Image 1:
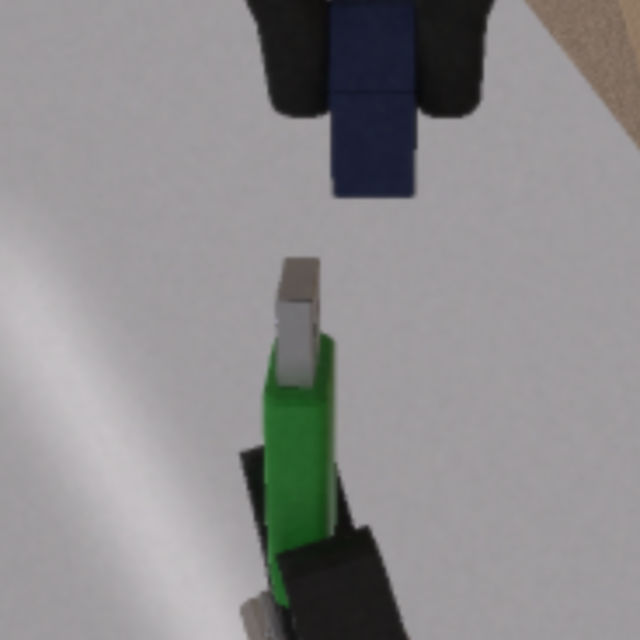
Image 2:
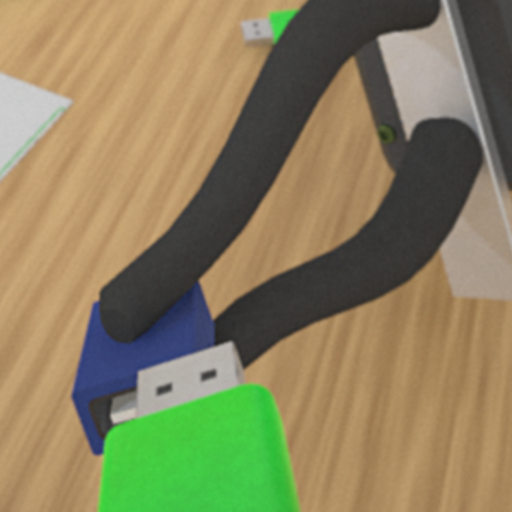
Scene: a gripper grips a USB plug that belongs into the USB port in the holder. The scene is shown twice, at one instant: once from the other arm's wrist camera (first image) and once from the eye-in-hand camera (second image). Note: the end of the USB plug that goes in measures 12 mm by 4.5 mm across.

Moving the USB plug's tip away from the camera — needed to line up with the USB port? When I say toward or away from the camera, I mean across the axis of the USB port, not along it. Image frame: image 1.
Yes
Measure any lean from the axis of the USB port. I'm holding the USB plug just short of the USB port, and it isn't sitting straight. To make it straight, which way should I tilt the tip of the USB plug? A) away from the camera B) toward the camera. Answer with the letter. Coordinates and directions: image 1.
B
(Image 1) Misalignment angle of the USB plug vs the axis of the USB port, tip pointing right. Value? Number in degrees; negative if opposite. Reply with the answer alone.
+1.3
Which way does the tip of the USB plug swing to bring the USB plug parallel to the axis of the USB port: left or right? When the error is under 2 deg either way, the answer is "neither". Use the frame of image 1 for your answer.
neither
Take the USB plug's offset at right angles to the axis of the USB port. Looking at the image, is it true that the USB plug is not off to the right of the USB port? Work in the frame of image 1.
Yes
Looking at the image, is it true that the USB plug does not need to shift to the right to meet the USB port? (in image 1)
No
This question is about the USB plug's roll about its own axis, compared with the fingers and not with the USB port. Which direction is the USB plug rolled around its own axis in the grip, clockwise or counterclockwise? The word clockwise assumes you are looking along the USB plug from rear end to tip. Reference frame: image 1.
Counterclockwise
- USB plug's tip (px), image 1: (298, 277)
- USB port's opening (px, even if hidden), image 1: (375, 167)
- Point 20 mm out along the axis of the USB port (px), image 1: (377, 308)
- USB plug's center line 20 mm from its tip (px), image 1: (300, 418)
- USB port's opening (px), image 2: (143, 407)
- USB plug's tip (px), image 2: (191, 372)
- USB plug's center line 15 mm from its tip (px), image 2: (194, 451)
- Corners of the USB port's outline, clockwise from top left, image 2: (92, 403), (182, 377), (194, 411), (104, 437)
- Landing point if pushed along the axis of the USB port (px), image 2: (192, 326)
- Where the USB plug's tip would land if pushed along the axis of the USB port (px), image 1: (295, 201)
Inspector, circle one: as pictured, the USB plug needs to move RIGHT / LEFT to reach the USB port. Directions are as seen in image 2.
Left
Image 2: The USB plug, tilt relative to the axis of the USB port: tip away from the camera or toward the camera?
Away
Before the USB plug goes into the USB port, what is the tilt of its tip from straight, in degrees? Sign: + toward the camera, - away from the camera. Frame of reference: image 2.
-2.1°
